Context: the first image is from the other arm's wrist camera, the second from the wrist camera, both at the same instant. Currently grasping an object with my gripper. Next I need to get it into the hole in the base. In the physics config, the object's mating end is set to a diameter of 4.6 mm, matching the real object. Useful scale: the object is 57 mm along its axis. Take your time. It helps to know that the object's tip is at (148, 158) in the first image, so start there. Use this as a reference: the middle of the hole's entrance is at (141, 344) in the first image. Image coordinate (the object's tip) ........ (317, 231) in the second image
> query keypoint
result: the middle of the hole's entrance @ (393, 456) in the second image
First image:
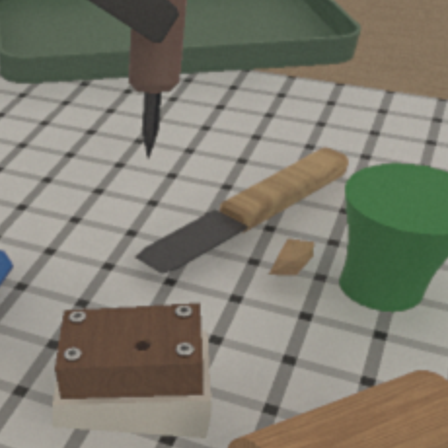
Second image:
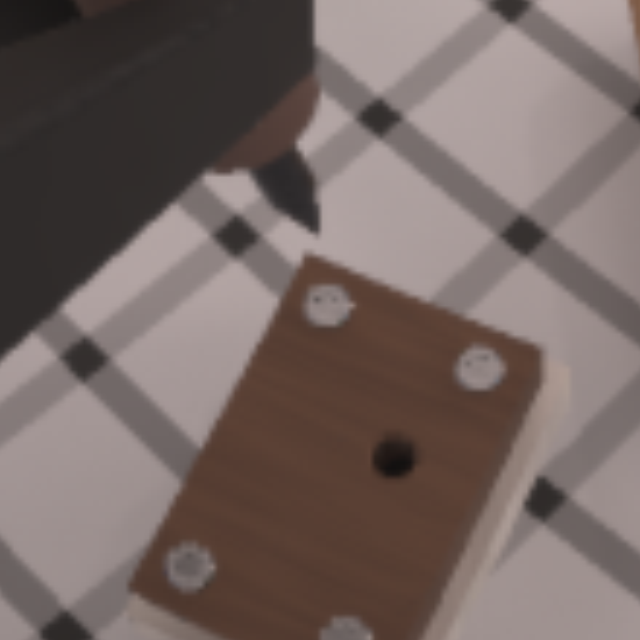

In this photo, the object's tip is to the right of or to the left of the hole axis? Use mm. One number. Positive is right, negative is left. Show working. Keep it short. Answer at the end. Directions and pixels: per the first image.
Tip at (148, 158), hole at (141, 344)
Gap along the axis ≈ 61.1 mm
Pushed straight in, it lands at (158, 336)
Its miss has a component of 17.1 px right
Scale that way ≈ 3.15 px/mm
Offset = 17.1 / 3.15 = 5.4 mm
So: 5.4

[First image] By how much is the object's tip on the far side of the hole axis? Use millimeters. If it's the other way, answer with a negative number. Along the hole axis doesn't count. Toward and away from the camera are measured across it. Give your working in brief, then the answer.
The first image: tip at (148, 158), hole at (141, 344)
The second image: tip at (317, 231), hole at (393, 456)
Let g be the gap along the axis, d the offset away from the first image's camera, and s the offset to the right in the first image
s ≈ 5.4 mm
In the first image it looks 48.5 mm out along the axis: 0.76 g + 0.65 d - 0.01 s = 48.5
In the second image it looks 1.2 mm across the axis (right is positive): -0.74 d + 0.67 s = 1.2
Solving: g = 61.1 mm, d = 3.3 mm
So: 3.3

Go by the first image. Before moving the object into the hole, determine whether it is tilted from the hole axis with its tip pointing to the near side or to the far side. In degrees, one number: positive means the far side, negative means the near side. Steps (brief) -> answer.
If it were straight, the object would be seen about 63° from end-on
It's seen about 80° from end-on
Its rear end leans 80 - 63 = 17° to the far side, so its tip points to the near side
So: -17

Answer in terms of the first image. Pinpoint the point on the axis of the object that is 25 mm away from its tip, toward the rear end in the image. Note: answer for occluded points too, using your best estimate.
(155, 52)

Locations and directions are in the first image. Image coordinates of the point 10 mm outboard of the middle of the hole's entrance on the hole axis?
(139, 320)

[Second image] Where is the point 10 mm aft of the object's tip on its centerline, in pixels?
(276, 166)

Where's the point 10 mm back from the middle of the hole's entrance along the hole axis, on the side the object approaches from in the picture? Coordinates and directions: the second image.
(385, 437)

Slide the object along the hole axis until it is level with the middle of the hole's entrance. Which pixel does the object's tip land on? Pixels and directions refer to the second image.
(382, 404)
